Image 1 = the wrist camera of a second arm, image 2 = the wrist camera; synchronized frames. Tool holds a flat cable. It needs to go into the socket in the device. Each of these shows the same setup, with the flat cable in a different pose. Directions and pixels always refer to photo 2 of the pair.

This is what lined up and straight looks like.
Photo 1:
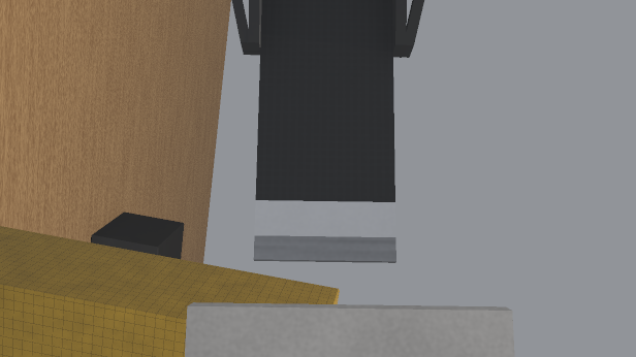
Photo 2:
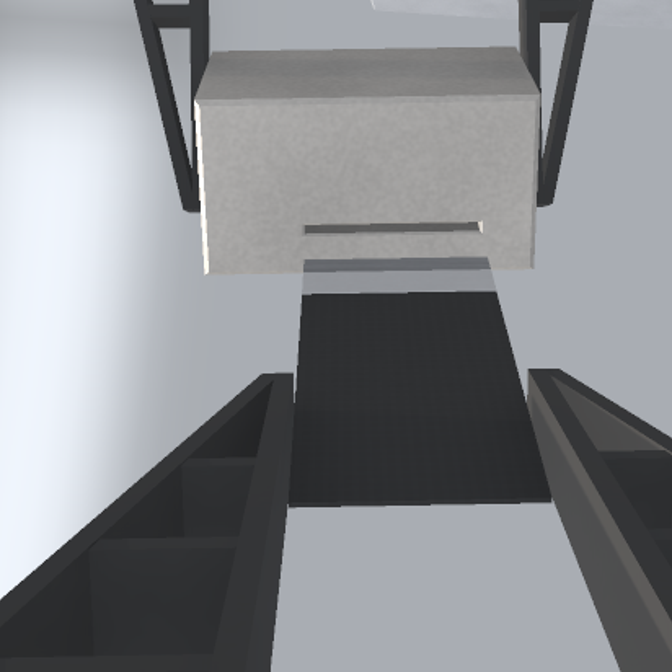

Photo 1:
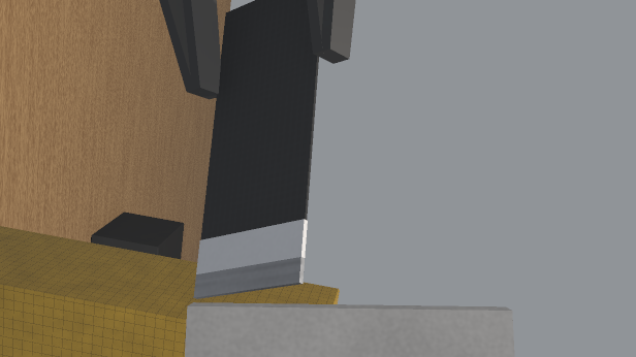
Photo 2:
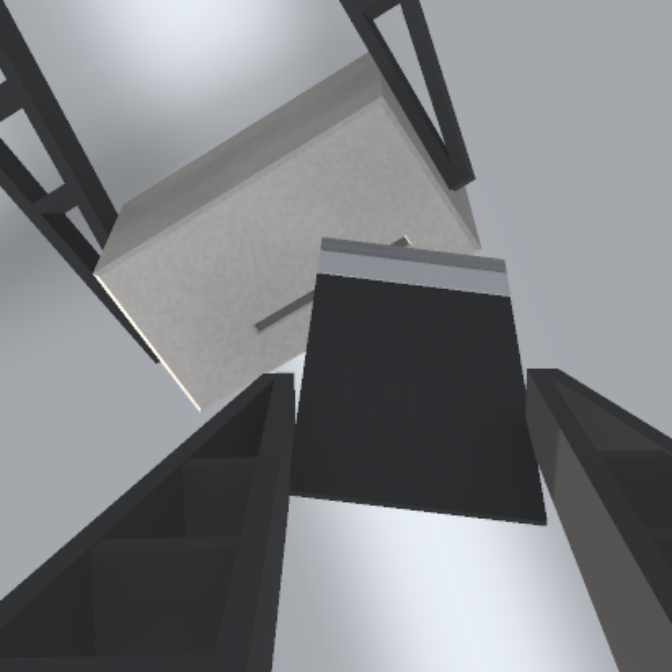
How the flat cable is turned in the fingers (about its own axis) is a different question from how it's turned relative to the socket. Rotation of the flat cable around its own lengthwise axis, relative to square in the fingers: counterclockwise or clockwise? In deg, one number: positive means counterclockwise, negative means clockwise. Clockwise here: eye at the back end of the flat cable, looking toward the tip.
-8
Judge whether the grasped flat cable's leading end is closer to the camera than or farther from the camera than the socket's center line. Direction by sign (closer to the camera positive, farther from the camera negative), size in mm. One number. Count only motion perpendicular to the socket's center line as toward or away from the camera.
7
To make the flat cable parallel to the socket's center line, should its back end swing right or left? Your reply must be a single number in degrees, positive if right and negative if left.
3
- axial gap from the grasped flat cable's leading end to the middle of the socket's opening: 6 mm

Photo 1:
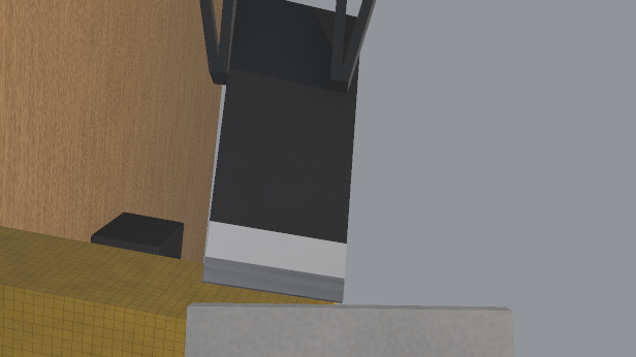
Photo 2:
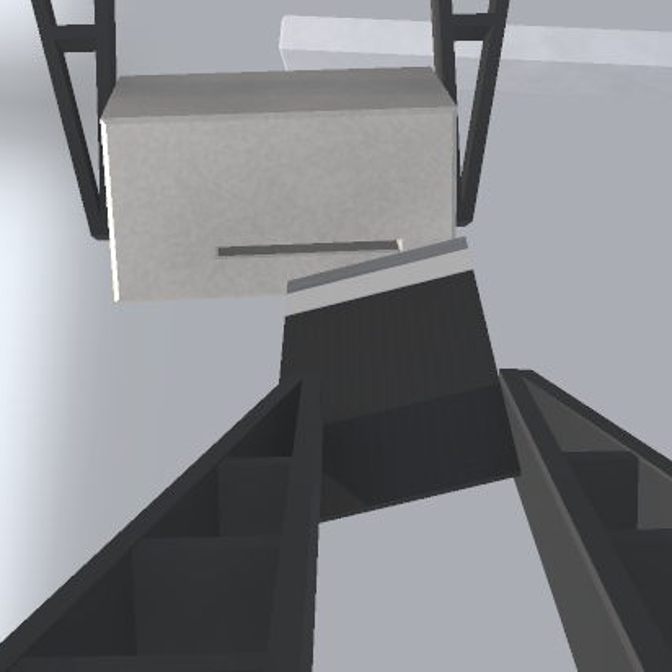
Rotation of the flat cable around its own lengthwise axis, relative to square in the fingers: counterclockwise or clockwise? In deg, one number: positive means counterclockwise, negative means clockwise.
14
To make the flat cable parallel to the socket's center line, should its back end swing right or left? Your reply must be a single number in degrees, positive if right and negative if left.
4
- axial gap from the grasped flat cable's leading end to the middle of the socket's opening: 6 mm
